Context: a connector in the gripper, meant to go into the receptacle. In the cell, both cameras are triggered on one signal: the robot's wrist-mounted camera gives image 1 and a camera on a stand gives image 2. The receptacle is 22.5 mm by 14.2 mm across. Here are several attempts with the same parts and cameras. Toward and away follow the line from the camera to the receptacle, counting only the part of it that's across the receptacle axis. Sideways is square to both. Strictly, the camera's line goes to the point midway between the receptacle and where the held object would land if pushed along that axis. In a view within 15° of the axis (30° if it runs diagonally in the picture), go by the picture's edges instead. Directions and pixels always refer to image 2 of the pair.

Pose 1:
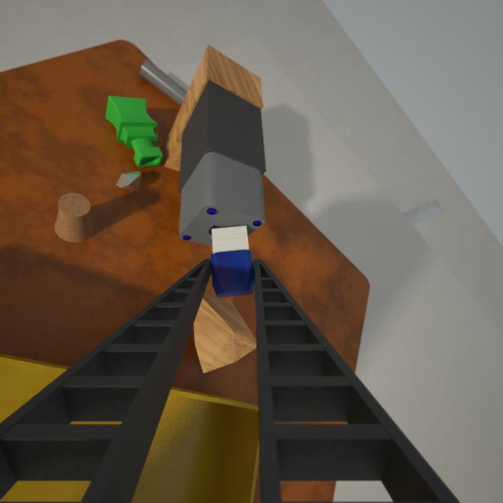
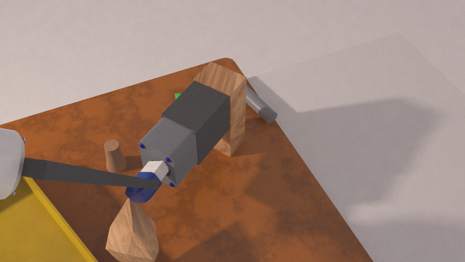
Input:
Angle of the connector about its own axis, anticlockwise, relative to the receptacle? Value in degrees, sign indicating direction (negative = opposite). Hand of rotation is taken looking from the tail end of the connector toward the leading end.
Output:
33
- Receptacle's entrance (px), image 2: (161, 168)
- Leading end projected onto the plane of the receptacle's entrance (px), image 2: (161, 164)

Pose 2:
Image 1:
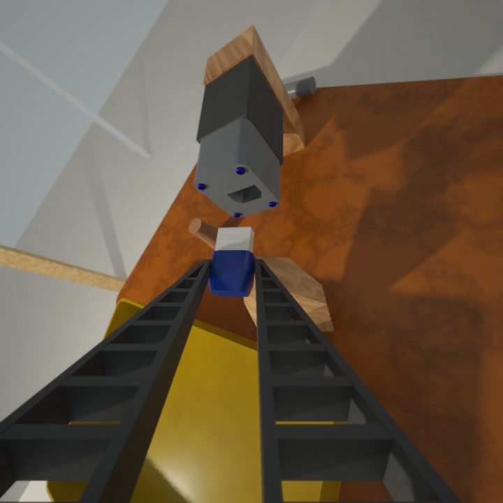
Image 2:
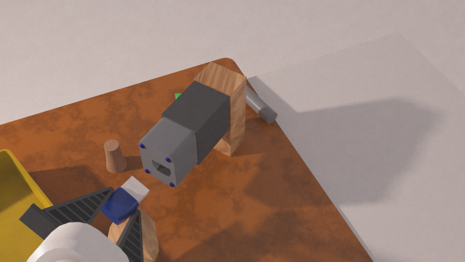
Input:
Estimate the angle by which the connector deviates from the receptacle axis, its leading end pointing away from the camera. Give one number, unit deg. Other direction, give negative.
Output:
0
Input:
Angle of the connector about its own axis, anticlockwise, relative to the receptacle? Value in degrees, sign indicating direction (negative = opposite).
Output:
-18
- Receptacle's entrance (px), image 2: (161, 168)
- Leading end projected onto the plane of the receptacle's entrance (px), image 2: (157, 166)

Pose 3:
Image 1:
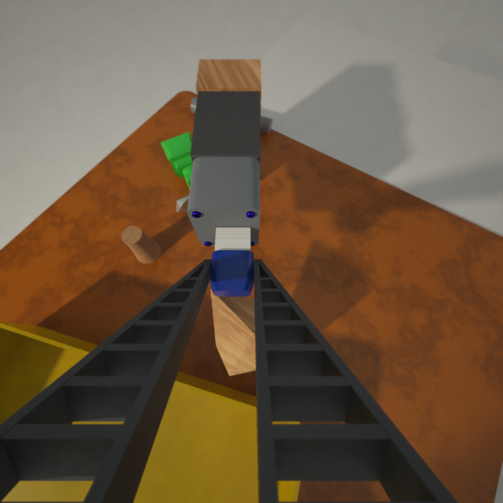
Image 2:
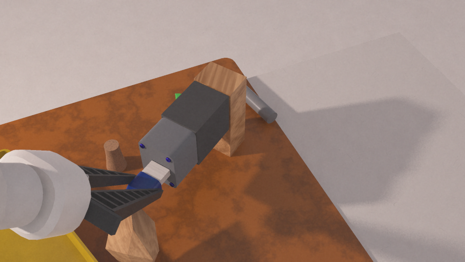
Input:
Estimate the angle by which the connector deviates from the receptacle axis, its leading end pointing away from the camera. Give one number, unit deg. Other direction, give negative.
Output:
0
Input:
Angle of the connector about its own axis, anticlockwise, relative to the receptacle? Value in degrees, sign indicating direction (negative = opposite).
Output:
0
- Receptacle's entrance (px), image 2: (161, 168)
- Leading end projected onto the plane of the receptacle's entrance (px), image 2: (161, 168)
